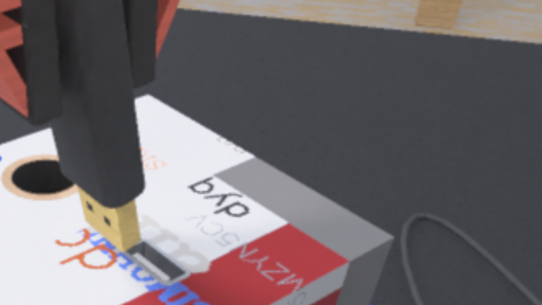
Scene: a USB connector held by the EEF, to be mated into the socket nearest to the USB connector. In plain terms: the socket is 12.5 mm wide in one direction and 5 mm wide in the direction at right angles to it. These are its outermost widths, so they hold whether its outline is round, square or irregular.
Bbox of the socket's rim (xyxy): [123, 240, 186, 283]
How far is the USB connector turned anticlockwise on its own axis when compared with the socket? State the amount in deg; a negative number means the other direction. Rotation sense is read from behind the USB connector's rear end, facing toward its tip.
-1
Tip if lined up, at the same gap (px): [156, 244]
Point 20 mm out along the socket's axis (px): [162, 162]
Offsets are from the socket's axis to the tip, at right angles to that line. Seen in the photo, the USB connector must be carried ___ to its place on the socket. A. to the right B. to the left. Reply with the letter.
A
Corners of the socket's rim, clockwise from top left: [123, 249], [144, 240], [186, 273], [166, 283]
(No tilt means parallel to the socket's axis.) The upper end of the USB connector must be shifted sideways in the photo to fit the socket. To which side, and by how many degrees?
Right, 9°
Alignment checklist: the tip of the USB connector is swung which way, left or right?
right
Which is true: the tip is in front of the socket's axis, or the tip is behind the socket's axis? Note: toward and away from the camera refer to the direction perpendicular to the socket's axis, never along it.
Behind
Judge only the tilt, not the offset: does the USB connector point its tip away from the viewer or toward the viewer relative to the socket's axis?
Away
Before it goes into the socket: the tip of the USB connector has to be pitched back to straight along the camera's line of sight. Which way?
Toward the lens
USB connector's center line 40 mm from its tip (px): [72, 18]
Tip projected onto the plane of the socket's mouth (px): [112, 248]
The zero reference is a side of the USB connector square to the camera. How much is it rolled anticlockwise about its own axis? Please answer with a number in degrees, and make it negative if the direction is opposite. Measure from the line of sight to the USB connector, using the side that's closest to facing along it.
30
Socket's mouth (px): [154, 261]
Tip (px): [112, 230]
